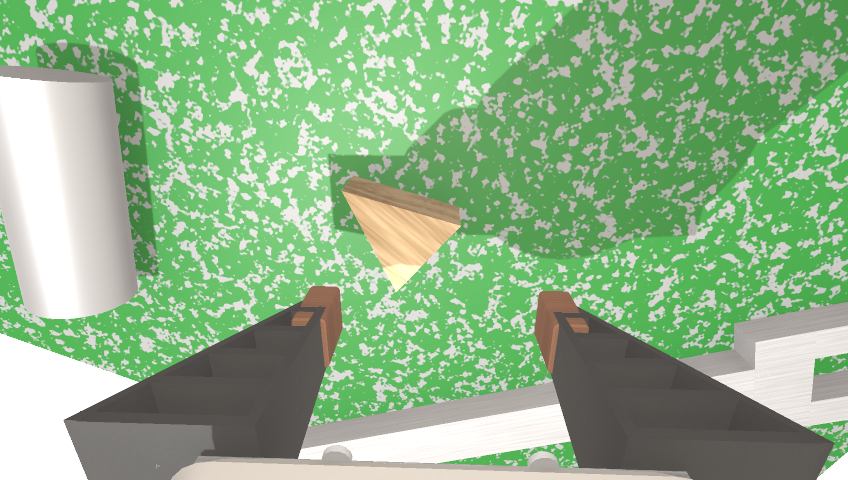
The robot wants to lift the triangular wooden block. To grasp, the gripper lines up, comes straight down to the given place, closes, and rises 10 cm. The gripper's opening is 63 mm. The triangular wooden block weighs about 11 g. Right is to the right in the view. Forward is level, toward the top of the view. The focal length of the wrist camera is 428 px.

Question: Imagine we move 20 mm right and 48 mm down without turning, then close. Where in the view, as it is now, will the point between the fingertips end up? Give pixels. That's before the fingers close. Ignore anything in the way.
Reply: [485, 251]

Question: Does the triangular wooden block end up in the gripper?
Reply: No

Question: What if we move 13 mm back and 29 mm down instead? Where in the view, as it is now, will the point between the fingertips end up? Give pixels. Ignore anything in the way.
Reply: [437, 300]

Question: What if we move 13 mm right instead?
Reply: [479, 311]

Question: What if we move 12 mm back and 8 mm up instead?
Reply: [437, 356]

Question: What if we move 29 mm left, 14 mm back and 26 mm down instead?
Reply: [363, 306]
